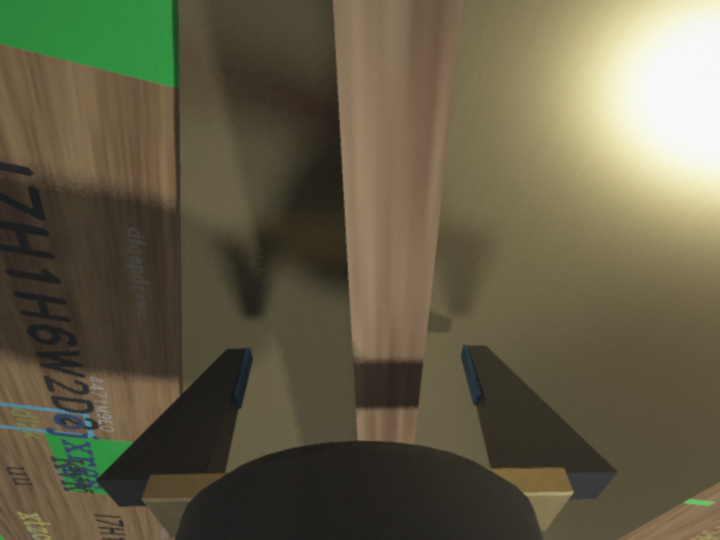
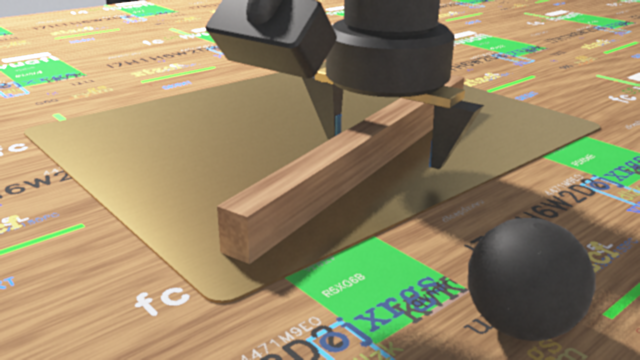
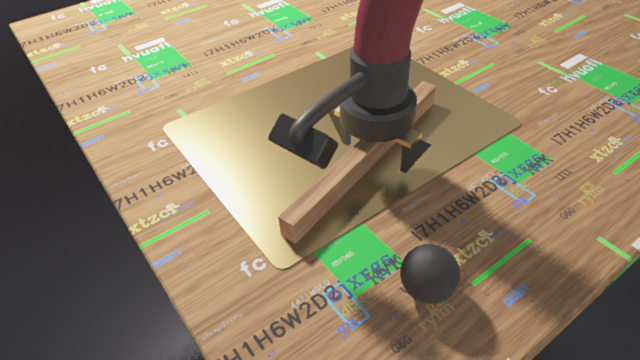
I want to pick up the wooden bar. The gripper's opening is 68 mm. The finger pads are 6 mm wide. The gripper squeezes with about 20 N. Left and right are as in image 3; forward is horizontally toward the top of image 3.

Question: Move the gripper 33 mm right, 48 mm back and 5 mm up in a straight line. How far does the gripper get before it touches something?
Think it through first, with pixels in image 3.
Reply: Path of the gripper's tip: [374, 156] to [411, 183]
Height above the table: 9 mm to 14 mm
After 18 mm, a finger hits the wooden bar at [360, 139].
Answer: About 18 mm
